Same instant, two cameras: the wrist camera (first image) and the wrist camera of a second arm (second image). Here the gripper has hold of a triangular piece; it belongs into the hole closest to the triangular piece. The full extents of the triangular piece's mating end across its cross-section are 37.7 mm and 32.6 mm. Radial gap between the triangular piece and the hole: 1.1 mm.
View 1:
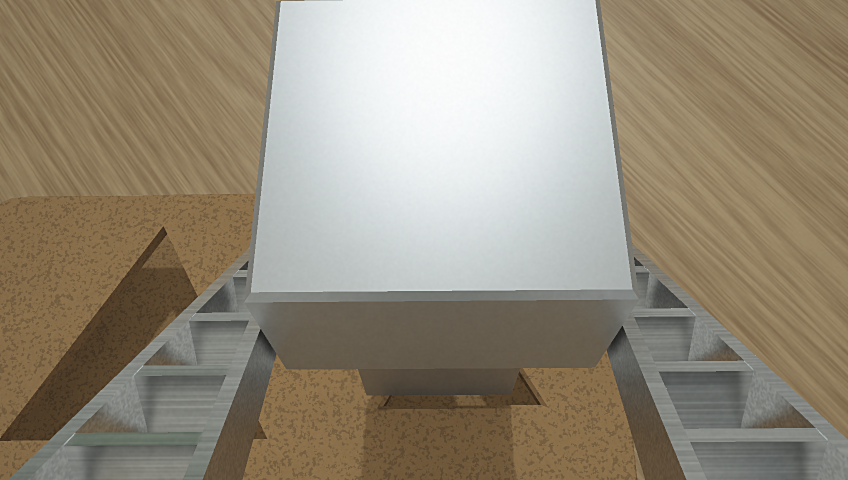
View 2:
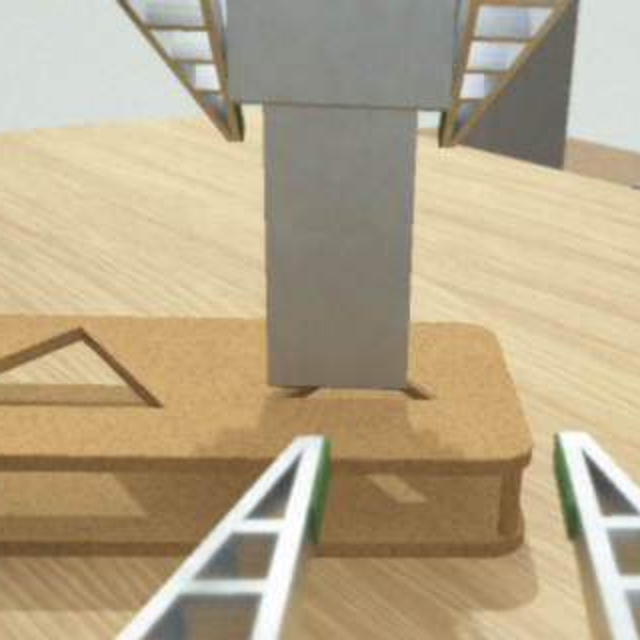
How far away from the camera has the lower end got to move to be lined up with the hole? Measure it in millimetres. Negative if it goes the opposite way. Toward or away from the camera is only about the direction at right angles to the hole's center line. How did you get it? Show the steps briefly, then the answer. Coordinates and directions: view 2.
View 2: lower end at [337, 376], hole at [359, 380]
View 1: lower end at [438, 355], hole at [461, 360]
Let g be the gap along the axis, d the offset away from view 2's camera, and s the offset to the right in view 2
s ≈ -6.1 mm
In view 2 it looks 1.2 mm out along the axis: 0.92 g + 0.38 d = 1.2
In view 1 it looks 0.6 mm out along the axis: 0.25 g + 0.96 d + 0.1 s = 0.6
Solving: g = 0.9 mm, d = 1.0 mm
=> -1.0
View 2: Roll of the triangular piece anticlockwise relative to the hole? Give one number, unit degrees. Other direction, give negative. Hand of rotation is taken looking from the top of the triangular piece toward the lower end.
0
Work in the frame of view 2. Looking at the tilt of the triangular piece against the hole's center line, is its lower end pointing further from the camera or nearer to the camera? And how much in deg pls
2° nearer
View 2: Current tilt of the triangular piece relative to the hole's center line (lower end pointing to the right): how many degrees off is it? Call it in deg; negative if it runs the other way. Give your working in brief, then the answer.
Lower end at [337, 376]
50 mm back along its center line: [340, 195]
If it were straight, that would be at [338, 196]
The difference has a component of 1.4 px to the right
At about 3.86 px/mm, that's 1.4 / 3.86 = 0.4 mm
Its top leans asin(0.4 / 50) = 0° that way
=> 0
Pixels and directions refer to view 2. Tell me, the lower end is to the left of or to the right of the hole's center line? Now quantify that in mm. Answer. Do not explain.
6.1 mm left
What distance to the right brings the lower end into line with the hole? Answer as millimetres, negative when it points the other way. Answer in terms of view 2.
6.1
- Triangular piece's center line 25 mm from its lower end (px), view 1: [438, 324]
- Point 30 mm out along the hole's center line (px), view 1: [463, 327]
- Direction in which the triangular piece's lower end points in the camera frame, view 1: [0.02, 0.43, 0.90]
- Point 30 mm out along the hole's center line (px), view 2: [360, 276]
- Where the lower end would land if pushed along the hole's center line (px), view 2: [337, 379]
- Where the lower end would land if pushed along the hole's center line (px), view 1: [438, 356]
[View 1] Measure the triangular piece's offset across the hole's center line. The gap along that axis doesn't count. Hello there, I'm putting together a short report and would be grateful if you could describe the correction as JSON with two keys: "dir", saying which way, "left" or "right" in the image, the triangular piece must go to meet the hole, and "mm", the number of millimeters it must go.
{"dir": "right", "mm": 6.1}
